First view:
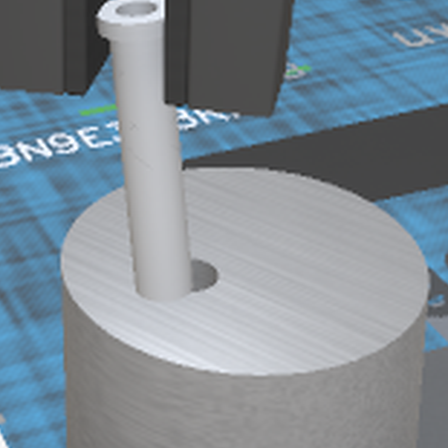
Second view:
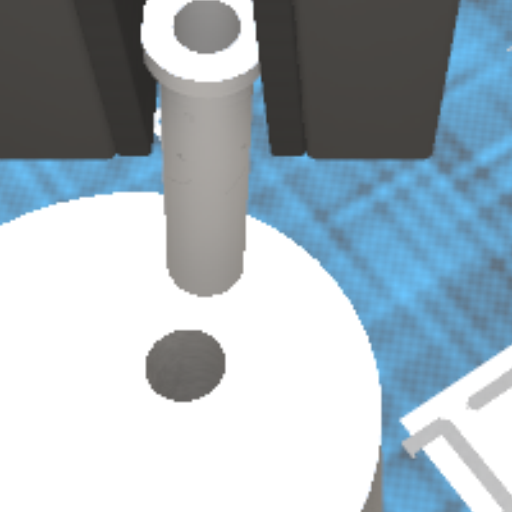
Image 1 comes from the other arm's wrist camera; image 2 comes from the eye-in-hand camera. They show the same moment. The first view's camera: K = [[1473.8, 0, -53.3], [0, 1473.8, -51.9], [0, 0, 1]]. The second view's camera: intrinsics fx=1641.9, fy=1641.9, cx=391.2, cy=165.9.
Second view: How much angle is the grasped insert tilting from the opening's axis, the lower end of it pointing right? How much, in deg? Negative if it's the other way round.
-5
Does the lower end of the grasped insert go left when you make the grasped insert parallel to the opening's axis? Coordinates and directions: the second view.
no
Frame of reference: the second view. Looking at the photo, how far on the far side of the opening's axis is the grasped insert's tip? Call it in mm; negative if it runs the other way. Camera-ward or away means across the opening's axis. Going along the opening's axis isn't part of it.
7.3
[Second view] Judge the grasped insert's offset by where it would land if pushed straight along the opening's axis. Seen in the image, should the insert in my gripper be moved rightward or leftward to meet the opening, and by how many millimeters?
Leftward, 3.3 mm
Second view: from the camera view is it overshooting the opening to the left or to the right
to the right
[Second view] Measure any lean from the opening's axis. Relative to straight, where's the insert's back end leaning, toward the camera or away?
It's leaning toward the camera.
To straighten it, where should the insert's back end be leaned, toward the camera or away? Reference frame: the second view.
It should be leaned away from the camera.
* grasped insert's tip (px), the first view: (164, 286)
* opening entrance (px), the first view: (189, 274)
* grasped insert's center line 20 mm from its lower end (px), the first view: (148, 127)
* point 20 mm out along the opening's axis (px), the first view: (190, 127)
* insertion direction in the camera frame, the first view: [0.06, 0.93, 0.37]
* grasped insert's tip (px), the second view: (205, 262)
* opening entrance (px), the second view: (185, 365)
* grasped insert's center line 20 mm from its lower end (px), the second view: (206, 136)
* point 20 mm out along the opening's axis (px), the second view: (157, 239)
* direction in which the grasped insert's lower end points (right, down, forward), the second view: [-0.10, 0.51, 0.85]
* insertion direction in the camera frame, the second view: [0.00, 0.56, 0.83]
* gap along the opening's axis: 3.4 mm
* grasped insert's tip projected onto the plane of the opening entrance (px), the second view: (209, 282)
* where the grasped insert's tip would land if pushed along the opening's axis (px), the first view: (164, 311)
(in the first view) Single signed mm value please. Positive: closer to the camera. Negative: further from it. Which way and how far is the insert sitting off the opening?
7.5
